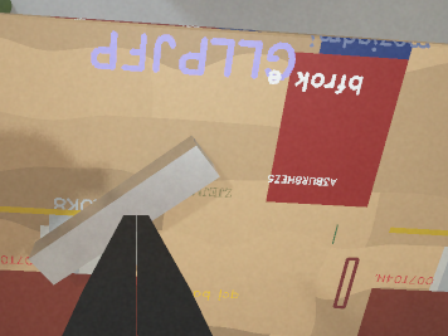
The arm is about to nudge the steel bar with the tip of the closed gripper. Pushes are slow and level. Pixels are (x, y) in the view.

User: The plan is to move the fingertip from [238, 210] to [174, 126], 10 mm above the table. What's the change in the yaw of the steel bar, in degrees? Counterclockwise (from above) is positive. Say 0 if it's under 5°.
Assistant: 28
